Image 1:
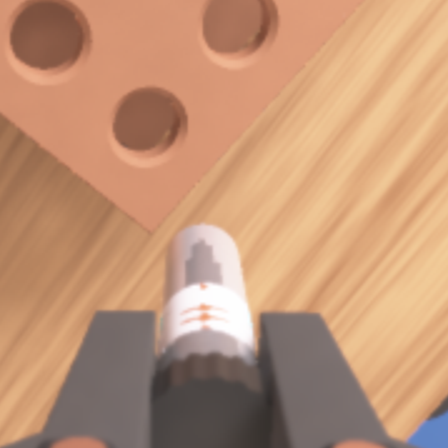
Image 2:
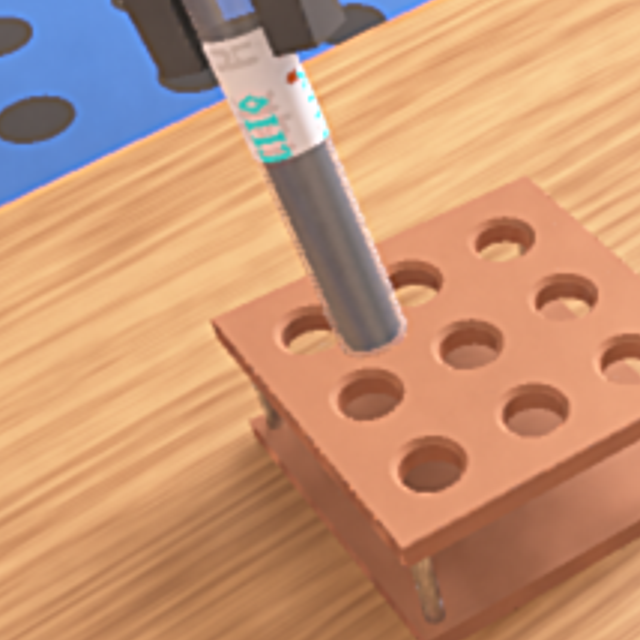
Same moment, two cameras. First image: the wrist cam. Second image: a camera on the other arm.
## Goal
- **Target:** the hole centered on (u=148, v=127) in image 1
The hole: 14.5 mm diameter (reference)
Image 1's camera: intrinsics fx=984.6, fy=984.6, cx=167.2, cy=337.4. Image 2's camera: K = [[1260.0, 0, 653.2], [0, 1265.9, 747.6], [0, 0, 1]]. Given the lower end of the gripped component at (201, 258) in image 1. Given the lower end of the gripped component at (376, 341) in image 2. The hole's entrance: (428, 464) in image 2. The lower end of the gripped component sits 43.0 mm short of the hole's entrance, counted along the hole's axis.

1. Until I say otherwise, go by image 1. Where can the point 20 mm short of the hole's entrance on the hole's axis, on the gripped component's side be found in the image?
(171, 159)

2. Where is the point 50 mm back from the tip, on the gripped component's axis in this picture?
(206, 362)

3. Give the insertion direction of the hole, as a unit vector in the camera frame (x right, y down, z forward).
[-0.24, -0.48, 0.84]

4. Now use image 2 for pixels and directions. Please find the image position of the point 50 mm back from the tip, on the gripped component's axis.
(254, 59)

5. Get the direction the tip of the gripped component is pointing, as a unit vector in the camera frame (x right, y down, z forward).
[0.24, 0.67, 0.70]

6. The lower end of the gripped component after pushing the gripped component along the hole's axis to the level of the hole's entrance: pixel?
(416, 499)

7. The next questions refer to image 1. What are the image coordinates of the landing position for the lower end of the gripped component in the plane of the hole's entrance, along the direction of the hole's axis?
(148, 175)

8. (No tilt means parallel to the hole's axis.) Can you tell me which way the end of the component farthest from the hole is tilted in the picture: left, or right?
Left

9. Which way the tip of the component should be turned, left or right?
It should be turned to the left.

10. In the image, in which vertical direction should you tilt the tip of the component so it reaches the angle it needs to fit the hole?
Up

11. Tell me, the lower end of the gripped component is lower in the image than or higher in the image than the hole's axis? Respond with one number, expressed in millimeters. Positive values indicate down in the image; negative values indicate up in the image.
+10.5

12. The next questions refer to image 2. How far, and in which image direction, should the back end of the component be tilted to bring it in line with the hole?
9° to the right

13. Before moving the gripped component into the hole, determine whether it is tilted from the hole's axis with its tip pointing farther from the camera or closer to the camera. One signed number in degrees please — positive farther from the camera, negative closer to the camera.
-15

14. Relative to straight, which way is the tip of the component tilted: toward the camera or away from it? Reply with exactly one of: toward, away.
toward
